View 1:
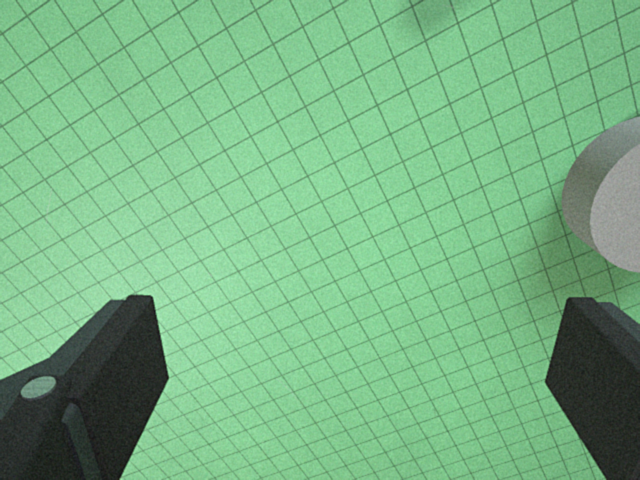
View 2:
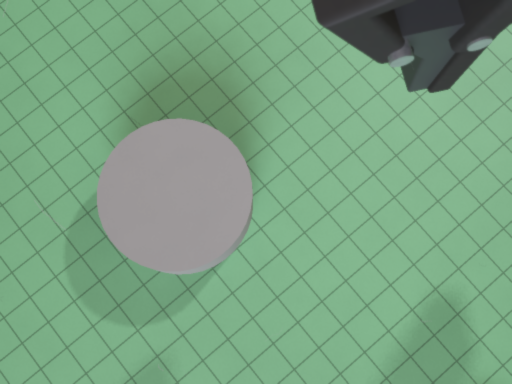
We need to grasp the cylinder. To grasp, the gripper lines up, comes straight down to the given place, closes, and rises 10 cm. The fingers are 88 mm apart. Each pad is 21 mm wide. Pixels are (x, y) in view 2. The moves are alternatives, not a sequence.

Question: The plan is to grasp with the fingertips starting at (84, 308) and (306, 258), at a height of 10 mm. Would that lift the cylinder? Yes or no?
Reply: No

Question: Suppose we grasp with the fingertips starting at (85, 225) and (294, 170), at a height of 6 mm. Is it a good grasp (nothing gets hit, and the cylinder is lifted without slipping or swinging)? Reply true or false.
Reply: true

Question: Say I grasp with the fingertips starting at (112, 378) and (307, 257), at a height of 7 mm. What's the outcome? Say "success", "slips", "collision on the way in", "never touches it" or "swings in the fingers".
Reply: never touches it
